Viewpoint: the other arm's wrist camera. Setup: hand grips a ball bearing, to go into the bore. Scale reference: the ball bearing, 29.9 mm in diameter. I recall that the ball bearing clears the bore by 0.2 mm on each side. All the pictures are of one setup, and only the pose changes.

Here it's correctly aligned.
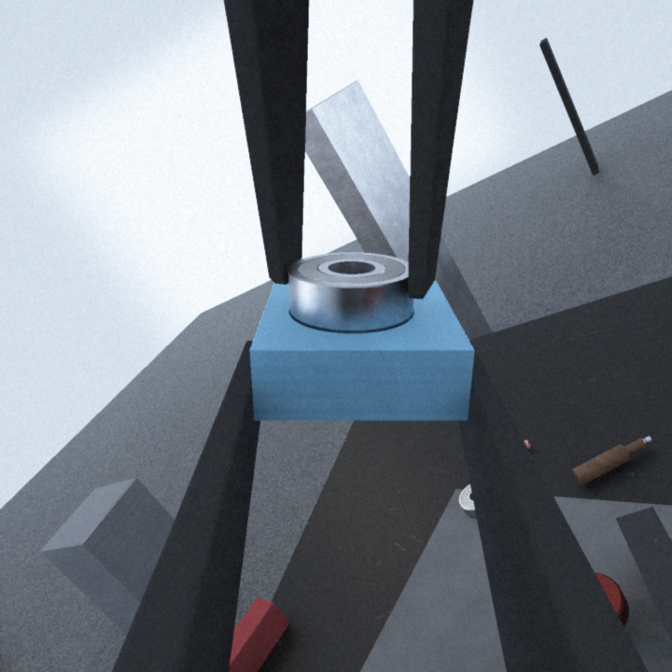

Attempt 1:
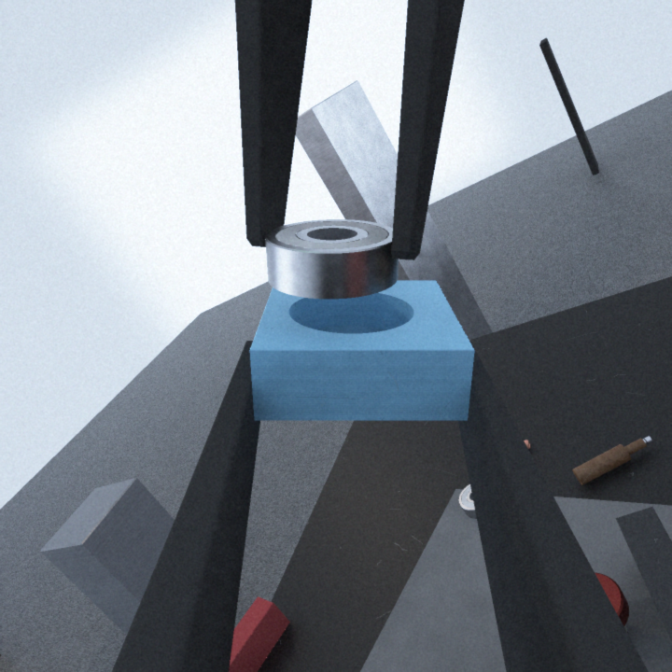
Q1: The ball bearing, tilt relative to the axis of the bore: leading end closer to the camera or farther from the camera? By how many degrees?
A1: 2° farther
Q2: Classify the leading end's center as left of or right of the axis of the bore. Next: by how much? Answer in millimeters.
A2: 4.4 mm left
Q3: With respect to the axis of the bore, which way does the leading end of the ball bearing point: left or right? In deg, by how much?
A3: 1° right
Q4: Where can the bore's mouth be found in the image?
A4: x=351, y=309
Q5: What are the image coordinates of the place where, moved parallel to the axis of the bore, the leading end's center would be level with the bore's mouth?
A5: x=333, y=315

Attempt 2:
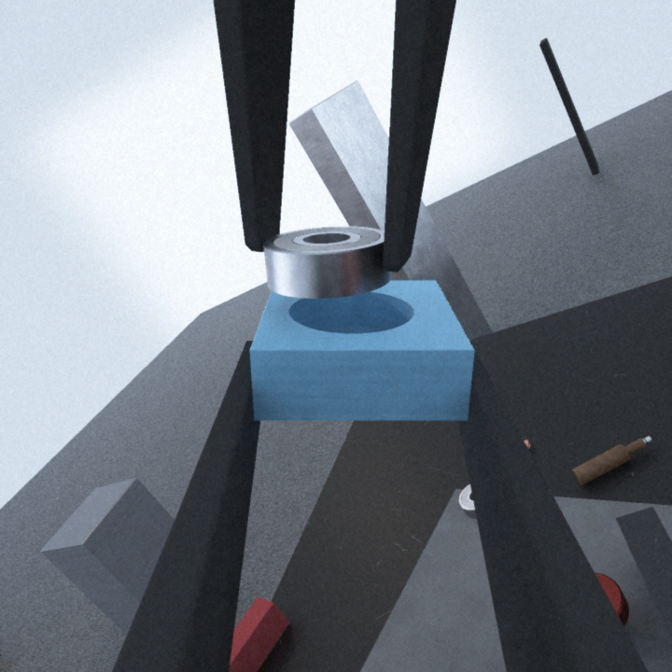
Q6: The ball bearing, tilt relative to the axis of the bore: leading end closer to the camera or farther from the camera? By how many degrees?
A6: 1° closer
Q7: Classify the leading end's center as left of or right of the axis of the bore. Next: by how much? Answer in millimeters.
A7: 5.4 mm left
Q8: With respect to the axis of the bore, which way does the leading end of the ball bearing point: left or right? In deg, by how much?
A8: 3° right
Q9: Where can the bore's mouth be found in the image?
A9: x=351, y=309
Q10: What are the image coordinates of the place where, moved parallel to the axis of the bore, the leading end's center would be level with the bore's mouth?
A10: x=329, y=307

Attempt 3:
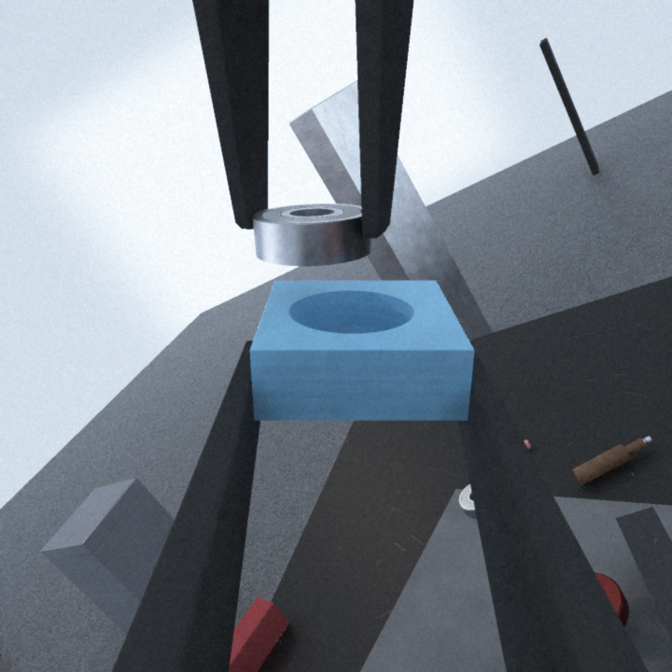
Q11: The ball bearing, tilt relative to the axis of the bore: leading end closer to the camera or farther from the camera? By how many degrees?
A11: 1° closer
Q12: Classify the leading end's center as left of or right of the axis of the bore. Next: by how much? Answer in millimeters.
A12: 9.3 mm left
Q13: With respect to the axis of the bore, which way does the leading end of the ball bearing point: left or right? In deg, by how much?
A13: 2° right
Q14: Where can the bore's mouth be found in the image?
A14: x=351, y=309
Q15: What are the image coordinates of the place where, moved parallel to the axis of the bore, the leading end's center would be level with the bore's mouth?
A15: x=314, y=292

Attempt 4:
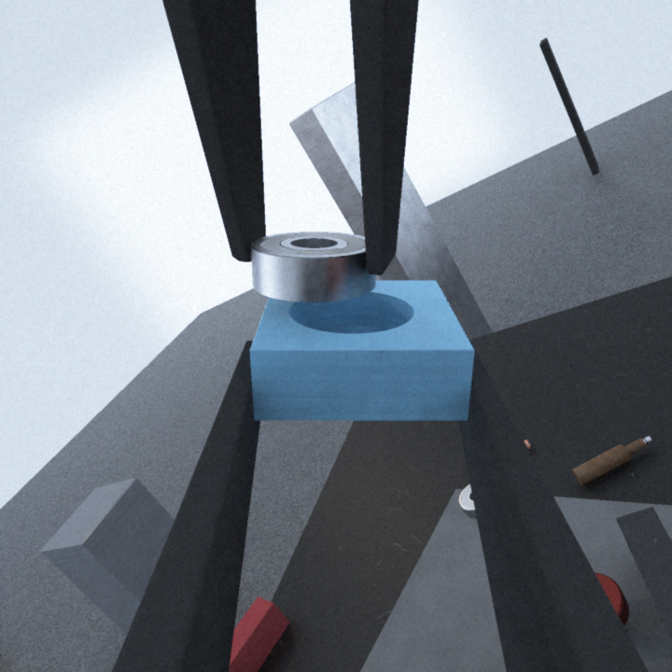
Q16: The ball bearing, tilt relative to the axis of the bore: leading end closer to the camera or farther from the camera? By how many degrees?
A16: 1° closer
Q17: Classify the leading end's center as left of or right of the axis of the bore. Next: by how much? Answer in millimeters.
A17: 9.0 mm left
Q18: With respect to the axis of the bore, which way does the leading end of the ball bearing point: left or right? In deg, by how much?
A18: 0°
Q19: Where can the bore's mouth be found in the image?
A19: x=351, y=309
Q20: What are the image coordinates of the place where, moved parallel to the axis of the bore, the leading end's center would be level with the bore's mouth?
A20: x=314, y=305

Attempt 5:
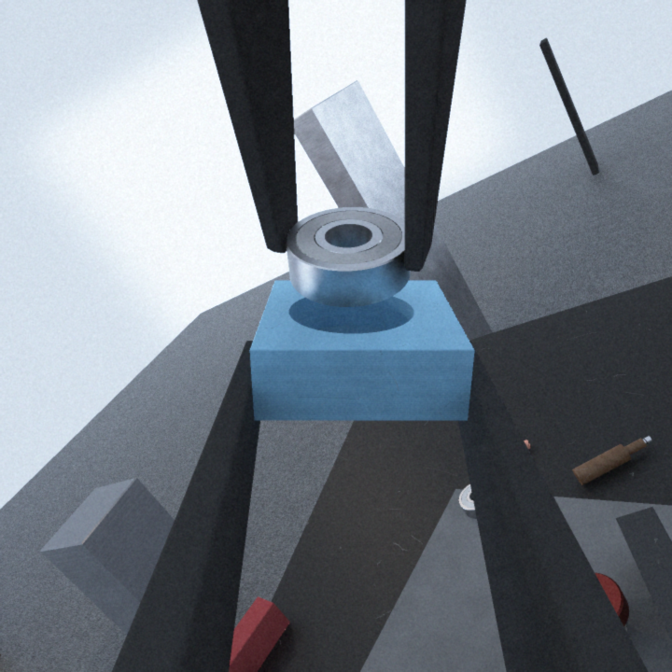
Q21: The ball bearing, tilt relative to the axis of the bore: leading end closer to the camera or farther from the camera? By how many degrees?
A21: 17° farther
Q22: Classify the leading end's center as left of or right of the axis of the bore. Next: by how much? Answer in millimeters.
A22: 0.4 mm left
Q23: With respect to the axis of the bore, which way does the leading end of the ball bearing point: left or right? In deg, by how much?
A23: 2° right
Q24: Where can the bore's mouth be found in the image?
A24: x=351, y=309
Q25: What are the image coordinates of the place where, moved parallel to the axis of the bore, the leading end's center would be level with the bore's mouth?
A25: x=349, y=301

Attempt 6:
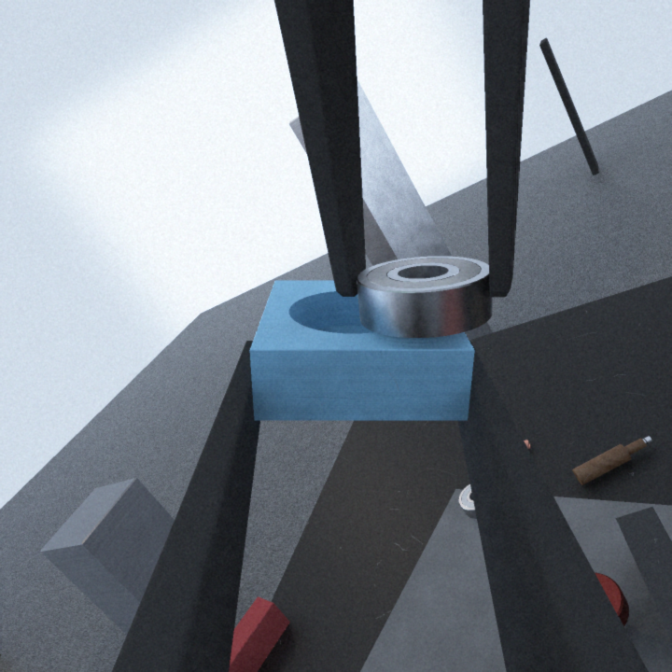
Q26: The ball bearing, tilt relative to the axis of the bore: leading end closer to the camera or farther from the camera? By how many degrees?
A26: 1° closer
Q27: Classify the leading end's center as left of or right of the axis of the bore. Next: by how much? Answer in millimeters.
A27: 17.4 mm right
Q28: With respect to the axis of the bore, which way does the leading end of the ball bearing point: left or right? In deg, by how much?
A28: 6° right
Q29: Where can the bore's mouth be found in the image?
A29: x=351, y=309
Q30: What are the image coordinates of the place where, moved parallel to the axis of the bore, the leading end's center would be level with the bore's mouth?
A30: x=424, y=321

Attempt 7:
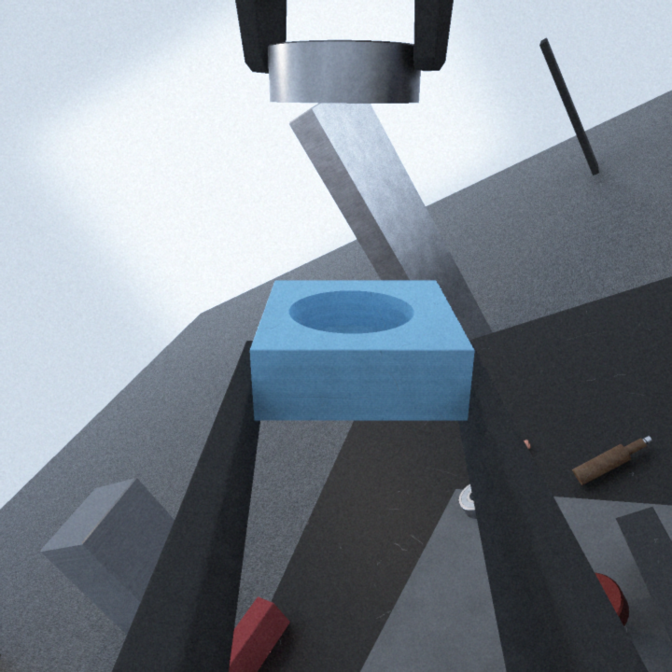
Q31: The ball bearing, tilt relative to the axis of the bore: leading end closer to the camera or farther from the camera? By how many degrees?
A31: 1° farther
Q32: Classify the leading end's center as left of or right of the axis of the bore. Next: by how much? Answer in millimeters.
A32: 1.8 mm left
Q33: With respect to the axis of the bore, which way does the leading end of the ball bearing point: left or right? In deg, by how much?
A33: 0°
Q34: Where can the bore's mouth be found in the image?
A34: x=351, y=309
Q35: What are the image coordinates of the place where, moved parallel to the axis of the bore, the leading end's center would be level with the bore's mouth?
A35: x=343, y=318
